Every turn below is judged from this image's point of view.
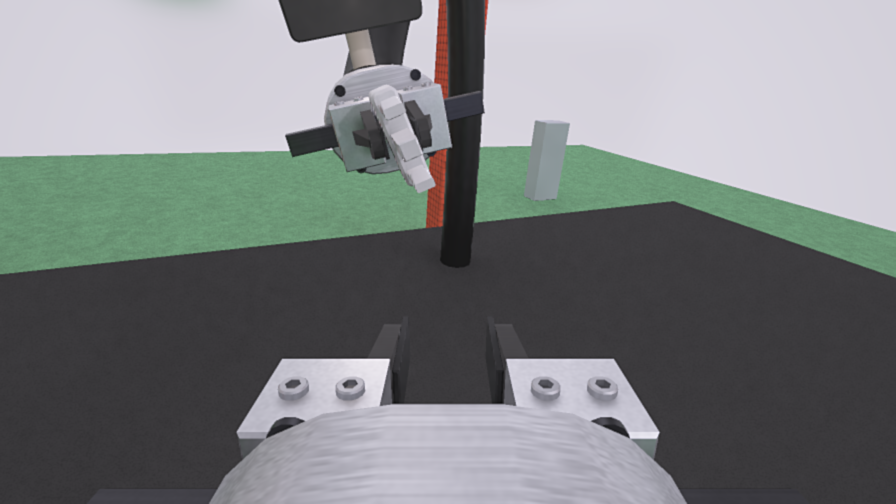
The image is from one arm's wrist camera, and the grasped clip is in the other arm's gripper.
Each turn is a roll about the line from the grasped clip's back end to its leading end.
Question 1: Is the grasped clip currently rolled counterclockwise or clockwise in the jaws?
counterclockwise
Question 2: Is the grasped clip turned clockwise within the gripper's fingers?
no
